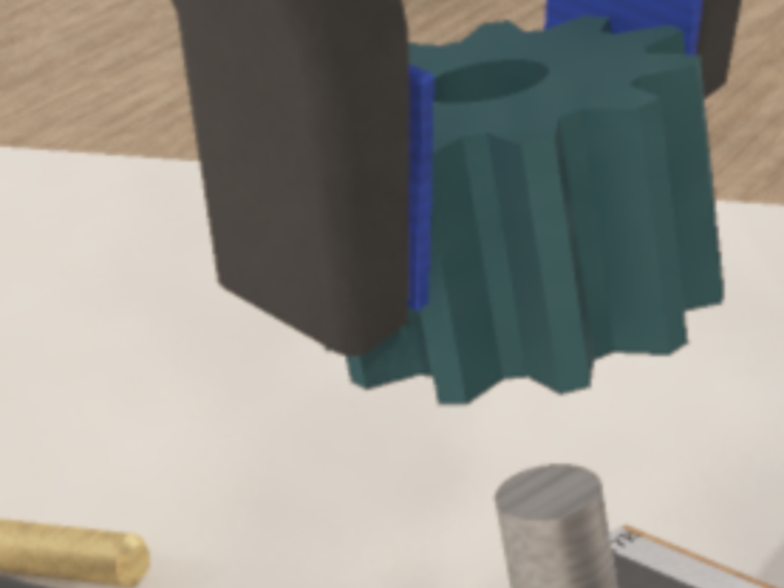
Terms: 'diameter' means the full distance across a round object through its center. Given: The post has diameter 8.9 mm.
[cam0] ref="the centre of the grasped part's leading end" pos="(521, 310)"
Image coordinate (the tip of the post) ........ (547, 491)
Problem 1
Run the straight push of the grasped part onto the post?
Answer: Yes. It's lined up and straight, so guide it straight on.
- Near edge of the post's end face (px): (552, 518)
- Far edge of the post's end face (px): (543, 465)
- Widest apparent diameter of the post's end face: 109 px
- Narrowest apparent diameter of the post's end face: 55 px
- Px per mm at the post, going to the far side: 6.1
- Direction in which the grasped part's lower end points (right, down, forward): [0.18, 0.88, 0.43]
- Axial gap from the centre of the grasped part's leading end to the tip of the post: 16.5 mm
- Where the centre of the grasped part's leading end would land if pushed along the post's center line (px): (551, 491)
